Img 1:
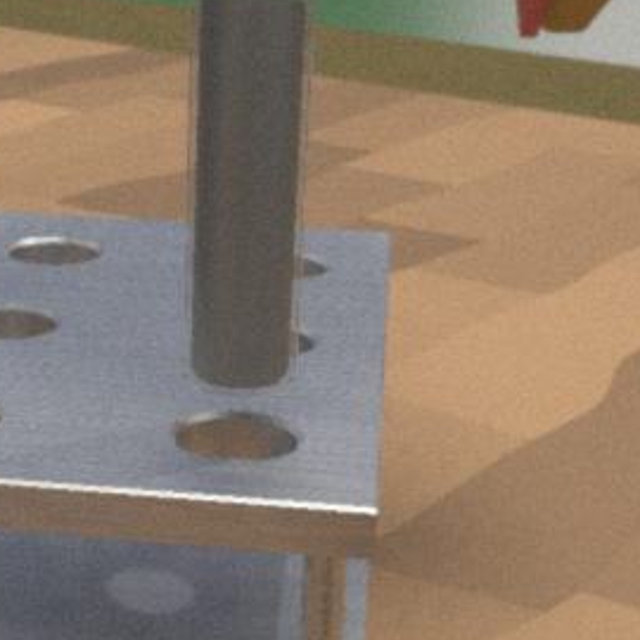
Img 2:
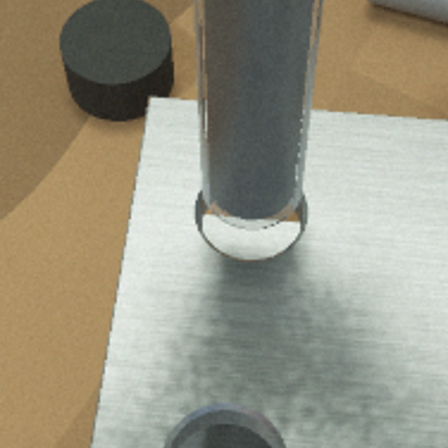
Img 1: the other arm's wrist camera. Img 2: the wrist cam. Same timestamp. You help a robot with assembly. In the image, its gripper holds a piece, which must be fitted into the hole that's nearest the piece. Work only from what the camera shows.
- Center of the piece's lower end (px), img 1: (239, 379)
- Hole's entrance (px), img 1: (236, 435)
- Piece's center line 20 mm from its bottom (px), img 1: (245, 218)
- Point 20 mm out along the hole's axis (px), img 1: (243, 278)
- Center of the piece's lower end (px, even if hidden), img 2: (251, 189)
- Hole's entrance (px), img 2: (251, 211)
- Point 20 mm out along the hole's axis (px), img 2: (253, 133)
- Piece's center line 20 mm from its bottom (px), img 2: (254, 105)
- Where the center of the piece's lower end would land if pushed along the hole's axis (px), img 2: (251, 214)
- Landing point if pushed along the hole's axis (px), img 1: (236, 433)
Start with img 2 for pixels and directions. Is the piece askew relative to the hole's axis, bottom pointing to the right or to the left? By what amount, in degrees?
0.4° left
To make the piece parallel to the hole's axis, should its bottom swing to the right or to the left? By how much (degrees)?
0.4° right
